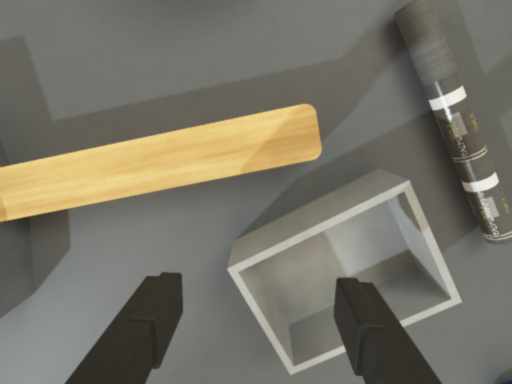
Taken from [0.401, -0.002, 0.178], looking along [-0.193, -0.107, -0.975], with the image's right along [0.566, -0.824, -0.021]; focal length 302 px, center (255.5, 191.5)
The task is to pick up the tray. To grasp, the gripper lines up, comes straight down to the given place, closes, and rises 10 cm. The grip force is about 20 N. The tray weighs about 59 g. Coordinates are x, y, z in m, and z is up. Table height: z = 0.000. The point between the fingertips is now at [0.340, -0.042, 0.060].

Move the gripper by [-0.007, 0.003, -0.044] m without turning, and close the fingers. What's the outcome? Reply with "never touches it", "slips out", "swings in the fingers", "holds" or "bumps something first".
holds

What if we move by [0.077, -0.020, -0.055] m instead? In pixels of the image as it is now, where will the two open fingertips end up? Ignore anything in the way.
[307, 159] and [423, 162]
